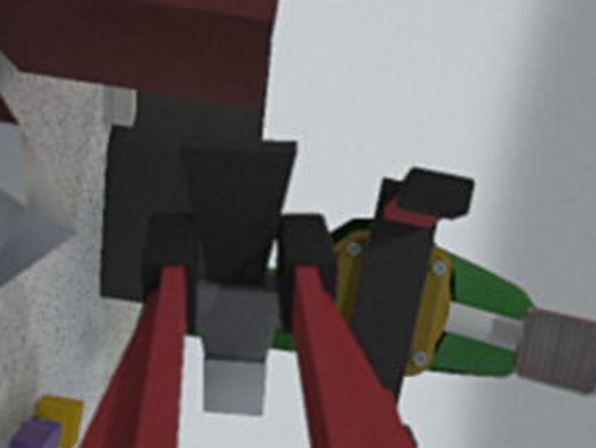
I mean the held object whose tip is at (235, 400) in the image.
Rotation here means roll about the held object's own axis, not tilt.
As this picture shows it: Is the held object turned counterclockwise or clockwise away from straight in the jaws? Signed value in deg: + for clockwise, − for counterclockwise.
7
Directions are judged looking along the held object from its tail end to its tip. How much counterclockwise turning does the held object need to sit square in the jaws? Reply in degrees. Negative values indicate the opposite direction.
7
